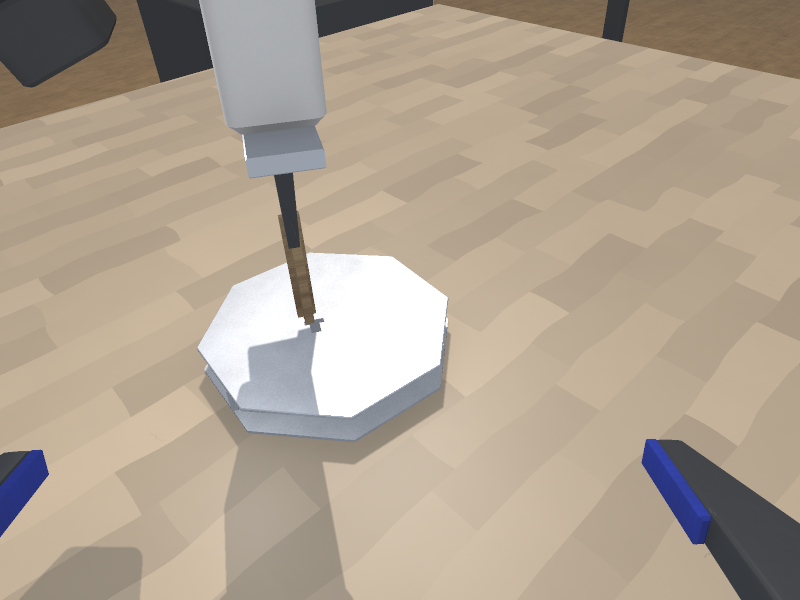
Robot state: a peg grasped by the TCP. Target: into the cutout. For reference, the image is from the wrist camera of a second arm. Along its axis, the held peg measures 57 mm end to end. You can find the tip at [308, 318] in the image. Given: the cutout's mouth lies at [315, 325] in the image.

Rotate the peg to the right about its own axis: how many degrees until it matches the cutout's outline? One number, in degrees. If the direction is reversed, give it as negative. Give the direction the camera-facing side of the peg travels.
-6

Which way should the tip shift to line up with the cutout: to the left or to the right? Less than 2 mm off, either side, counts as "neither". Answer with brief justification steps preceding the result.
Tip at [308, 318], cutout at [315, 325]
Gap along the axis ≈ 6.1 mm
Pushed straight in, it lands at [310, 327]
Its miss has a component of 5.1 px to the left
Scale that way ≈ 2.04 px/mm
Offset = 5.1 / 2.04 = 2.5 mm
Answer: right
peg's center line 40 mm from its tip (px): [296, 251]
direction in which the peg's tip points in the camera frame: [0.04, 0.78, 0.63]
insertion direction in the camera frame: [0.04, 0.78, 0.63]
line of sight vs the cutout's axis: 49°
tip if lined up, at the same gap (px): [313, 316]
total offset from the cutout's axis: 2.6 mm
